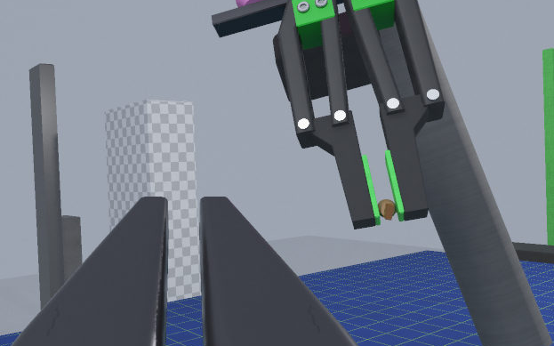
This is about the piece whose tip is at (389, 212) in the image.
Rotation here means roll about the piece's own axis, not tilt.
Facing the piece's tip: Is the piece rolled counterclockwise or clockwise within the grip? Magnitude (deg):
19° clockwise
